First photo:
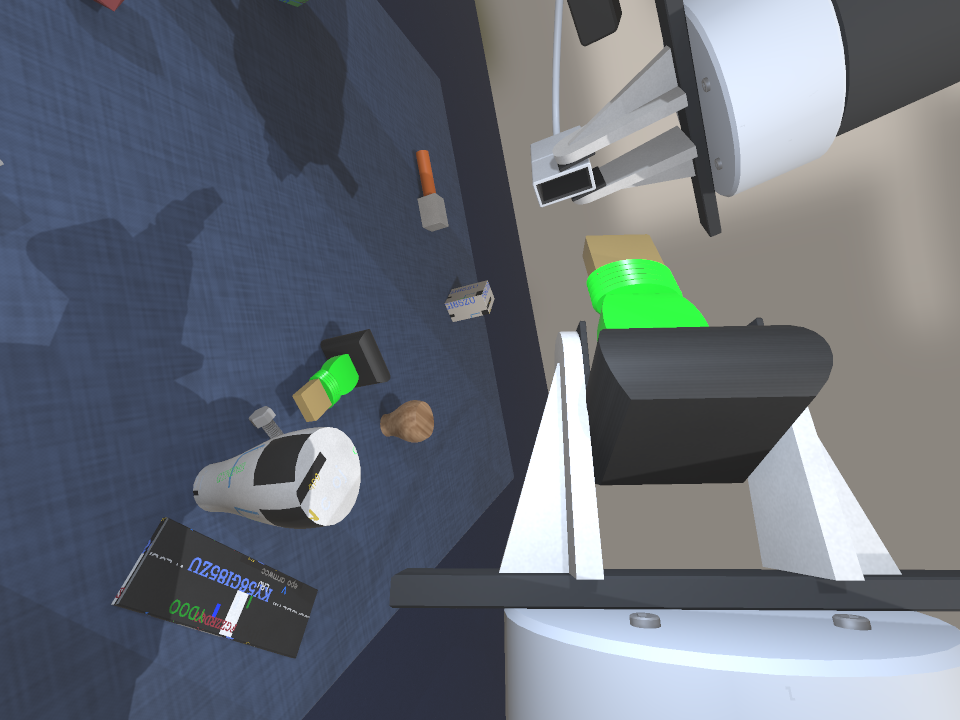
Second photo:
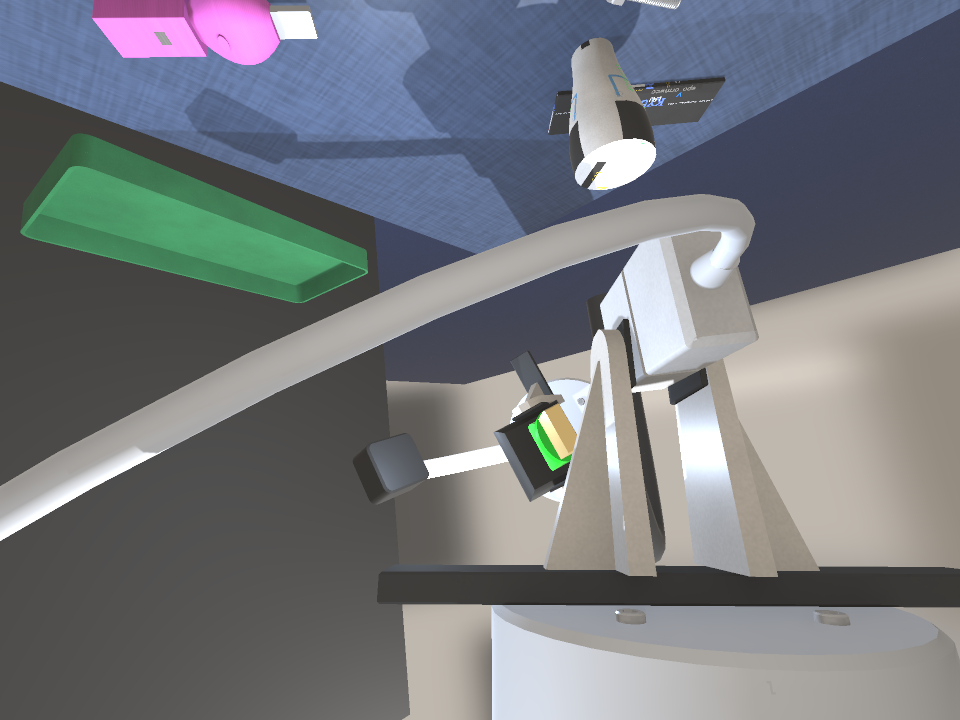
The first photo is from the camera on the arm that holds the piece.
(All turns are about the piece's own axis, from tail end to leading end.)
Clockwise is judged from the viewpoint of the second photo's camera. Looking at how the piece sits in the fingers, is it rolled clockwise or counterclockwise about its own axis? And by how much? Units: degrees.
Counterclockwise, 1 degree
